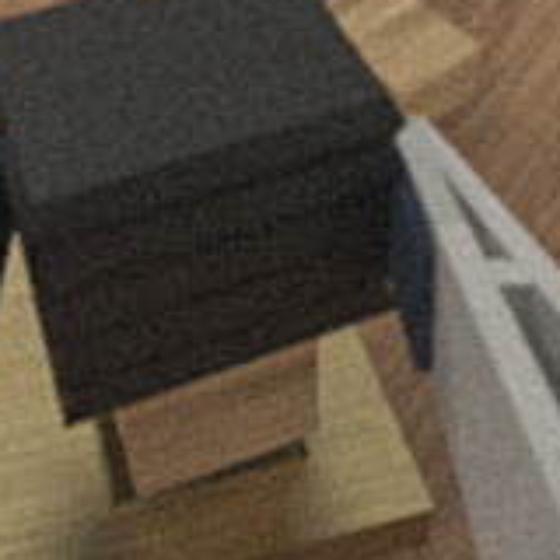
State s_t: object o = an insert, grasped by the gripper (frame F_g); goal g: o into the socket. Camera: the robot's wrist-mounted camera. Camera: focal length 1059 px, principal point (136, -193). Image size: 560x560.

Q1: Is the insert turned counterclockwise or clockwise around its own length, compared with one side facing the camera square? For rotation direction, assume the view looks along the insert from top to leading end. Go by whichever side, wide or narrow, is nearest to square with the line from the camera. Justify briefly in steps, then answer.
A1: Across its leading end, its midline runs from (127, 442) to (291, 382)
Square to the camera, that would run from (124, 420) to (297, 403)
So it's rolled about 14° counterclockwise
Answer: counterclockwise

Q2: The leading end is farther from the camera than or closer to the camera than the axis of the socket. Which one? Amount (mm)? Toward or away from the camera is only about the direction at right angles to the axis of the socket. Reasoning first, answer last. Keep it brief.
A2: Leading end at (210, 412), socket at (193, 417)
Gap along the axis ≈ 1.3 mm
Pushed straight in, it lands at (211, 418)
Its miss has a component of 1.3 px closer to the camera
Scale that way ≈ 8.8 px/mm
Offset = 1.3 / 8.8 = 0.1 mm
Answer: closer, 0.1 mm

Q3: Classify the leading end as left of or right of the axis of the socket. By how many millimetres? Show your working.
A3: Leading end at (210, 412), socket at (193, 417)
Gap along the axis ≈ 1.3 mm
Pushed straight in, it lands at (211, 418)
Its miss has a component of 17.3 px right
Scale that way ≈ 8.87 px/mm
Offset = 17.3 / 8.87 = 2.0 mm
Answer: right, 2.0 mm

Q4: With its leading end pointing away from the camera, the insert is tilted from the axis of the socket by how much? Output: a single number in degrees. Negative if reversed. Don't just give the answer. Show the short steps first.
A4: If it were straight, the insert would be seen about 31° from end-on
It's seen about 30° from end-on
Its top leans 31 - 30 = 1° closer to the camera, so its leading end points farther from the camera
Answer: 1

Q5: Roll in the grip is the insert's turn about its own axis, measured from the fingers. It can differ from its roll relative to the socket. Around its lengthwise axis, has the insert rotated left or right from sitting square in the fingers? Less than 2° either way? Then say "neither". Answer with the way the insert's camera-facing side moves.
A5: right

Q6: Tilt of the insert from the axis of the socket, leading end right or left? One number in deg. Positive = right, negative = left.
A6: 3

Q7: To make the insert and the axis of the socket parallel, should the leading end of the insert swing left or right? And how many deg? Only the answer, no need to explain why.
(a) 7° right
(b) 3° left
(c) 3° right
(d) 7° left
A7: b

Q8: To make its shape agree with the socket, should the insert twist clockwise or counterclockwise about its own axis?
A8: clockwise

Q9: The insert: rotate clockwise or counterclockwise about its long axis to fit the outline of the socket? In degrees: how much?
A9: clockwise, 4°

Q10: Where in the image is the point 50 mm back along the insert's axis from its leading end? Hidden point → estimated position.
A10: (176, 86)

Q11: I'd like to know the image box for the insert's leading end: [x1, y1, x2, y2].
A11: [112, 336, 314, 497]

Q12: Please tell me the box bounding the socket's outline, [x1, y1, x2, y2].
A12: [92, 343, 302, 501]

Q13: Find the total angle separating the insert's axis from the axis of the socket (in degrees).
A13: 3°
